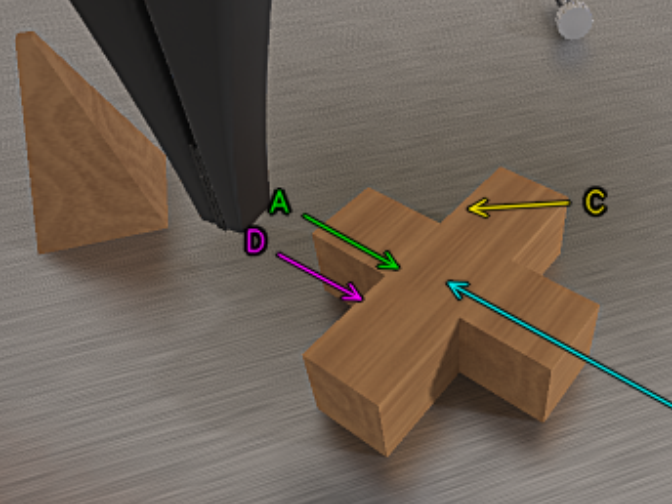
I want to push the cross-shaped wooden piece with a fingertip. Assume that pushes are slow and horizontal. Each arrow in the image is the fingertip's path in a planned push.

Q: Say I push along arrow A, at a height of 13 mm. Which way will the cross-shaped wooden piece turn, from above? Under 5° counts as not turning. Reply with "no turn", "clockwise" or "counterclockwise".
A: no turn
